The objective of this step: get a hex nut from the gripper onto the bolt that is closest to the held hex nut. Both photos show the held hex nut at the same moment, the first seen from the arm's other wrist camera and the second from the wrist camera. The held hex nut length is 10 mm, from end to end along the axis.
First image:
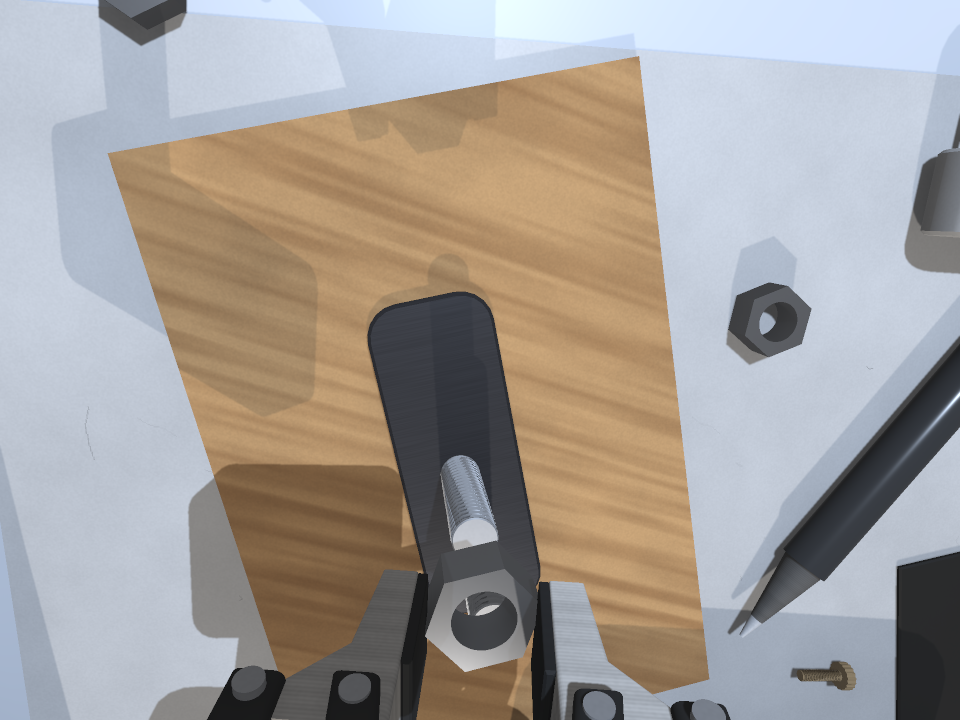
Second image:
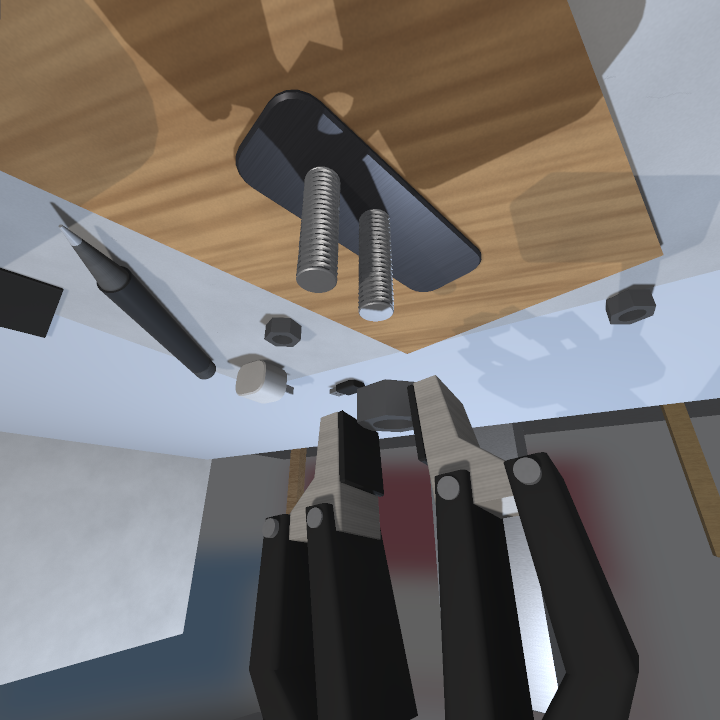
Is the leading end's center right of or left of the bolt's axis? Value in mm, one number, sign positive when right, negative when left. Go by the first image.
-1.7

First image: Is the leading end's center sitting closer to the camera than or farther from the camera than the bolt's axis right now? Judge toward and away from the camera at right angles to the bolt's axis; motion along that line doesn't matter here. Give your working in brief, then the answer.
The first image: leading end at (477, 588), bolt at (475, 539)
The second image: leading end at (392, 391), bolt at (376, 313)
Let g be the gap along the axis, d the offset away from the first image's camera, and s the offset to the right in the first image
s ≈ -1.7 mm
In the first image it looks 9.2 mm out along the axis: 0.51 g + 0.86 d + 0.01 s = 9.2
In the second image it looks 23.6 mm out along the axis: 0.85 g - 0.38 d + 0.36 s = 23.6
Solving: g = 26.3 mm, d = -4.9 mm
Answer: Closer
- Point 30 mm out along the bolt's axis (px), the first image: (493, 619)
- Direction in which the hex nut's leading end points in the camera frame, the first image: [-0.13, -0.23, 0.96]
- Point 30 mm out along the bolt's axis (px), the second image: (377, 401)
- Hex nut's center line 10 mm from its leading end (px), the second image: (394, 423)
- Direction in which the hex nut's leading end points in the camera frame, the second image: [0.00, -0.92, 0.40]
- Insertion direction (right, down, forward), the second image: [0.00, -0.92, 0.40]
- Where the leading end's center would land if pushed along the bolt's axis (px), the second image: (390, 316)
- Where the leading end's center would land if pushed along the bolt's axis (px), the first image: (464, 523)

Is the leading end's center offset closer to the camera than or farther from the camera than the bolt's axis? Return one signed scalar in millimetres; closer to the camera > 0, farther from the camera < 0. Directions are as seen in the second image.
-2.4

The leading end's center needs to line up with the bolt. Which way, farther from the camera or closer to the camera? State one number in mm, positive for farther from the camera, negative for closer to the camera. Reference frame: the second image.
-2.4
